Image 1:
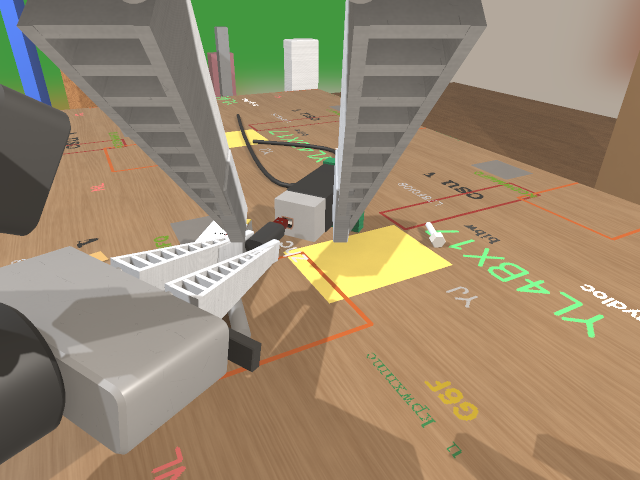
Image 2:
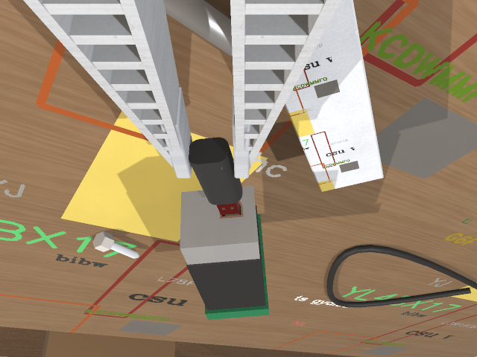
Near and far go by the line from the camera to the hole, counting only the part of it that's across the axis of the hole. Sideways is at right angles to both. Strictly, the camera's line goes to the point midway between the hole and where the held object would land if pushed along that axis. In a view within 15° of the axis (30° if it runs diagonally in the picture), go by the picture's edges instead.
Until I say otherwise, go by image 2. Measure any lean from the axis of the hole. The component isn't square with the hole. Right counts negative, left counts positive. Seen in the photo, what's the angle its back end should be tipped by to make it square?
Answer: -5.0°
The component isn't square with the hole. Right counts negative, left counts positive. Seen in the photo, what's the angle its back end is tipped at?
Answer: 5.0°
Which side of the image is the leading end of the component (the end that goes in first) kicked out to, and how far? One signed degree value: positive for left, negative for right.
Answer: -5.0°
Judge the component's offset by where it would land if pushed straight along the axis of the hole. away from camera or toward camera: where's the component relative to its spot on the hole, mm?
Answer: toward camera, 2.7 mm
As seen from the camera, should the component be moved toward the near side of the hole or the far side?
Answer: far
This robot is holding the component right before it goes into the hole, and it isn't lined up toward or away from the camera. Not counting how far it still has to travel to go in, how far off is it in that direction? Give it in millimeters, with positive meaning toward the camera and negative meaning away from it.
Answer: +2.7 mm
